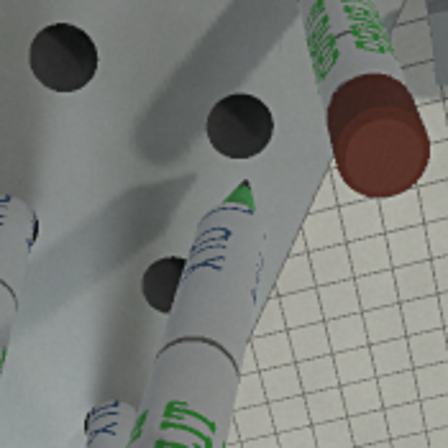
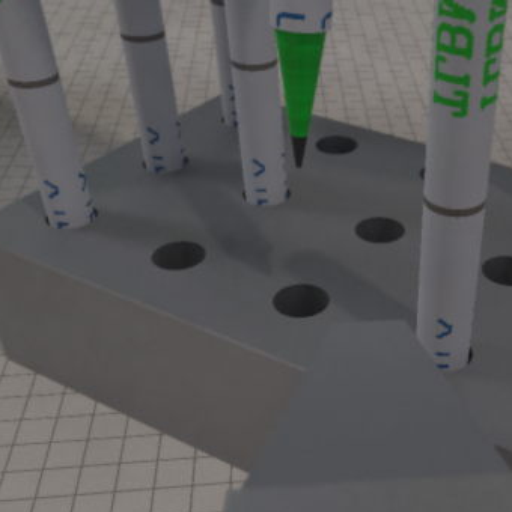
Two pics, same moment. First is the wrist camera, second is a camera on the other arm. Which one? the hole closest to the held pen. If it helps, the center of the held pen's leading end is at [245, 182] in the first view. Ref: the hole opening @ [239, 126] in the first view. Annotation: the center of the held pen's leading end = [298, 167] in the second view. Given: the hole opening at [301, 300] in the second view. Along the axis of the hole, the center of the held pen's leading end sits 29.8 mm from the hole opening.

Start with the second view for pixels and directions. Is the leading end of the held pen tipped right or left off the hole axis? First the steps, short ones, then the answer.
Leading end at [298, 167]
20 mm back along its center line: [300, 51]
If it were straight, that would be at [292, 54]
The difference has a component of 8.7 px right
At about 6.12 px/mm, that's 8.7 / 6.12 = 1.4 mm
Its tail end leans asin(1.4 / 20) = 4° that way, so its leading end points left
Final answer: Left
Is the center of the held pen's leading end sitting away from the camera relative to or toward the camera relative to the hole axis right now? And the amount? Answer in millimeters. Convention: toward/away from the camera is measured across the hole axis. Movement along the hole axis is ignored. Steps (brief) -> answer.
The second view: leading end at [298, 167], hole at [301, 300]
The first view: leading end at [245, 182], hole at [239, 126]
Let g be the gap along the axis, d the offset away from the second view's camera, and s the offset to the right in the second view
s ≈ 1.1 mm
In the second view it looks 23.9 mm out along the axis: 0.81 g + 0.59 d = 23.9
In the first view it looks 0.1 mm across the axis (right is positive): -0.99 d - 0.15 s = 0.1
Solving: g = 29.7 mm, d = -0.3 mm
Final answer: 0.3 mm toward
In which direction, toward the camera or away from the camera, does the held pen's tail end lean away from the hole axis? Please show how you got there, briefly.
If it were straight, the held pen would be seen about 63° from end-on
It's seen about 69° from end-on
Its tail end leans 69 - 63 = 6° away from the camera, so its leading end points toward the camera
Final answer: Away
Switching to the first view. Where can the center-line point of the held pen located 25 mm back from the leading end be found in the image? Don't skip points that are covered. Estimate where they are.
[231, 239]
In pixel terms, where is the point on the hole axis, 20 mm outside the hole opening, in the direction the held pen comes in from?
[243, 167]
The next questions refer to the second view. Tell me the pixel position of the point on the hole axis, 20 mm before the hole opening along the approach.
[295, 214]
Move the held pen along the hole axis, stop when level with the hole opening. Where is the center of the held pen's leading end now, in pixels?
[306, 301]
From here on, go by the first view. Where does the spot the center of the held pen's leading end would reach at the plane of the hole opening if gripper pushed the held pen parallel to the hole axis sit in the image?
[240, 120]
